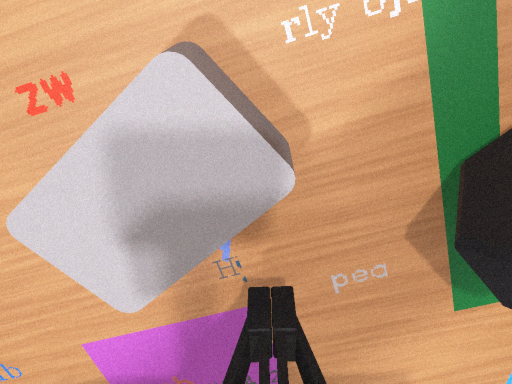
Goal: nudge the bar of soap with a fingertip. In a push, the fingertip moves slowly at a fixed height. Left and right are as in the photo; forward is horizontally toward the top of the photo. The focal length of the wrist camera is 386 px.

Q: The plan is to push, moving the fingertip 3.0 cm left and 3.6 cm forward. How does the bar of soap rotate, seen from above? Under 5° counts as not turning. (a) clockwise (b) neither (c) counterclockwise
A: b

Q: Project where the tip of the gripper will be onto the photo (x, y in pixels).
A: (180, 215)

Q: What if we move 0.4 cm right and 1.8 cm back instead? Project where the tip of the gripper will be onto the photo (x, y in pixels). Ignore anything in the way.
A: (280, 335)

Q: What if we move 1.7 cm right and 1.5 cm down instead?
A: (311, 275)

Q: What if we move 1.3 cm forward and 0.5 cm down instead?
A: (271, 263)
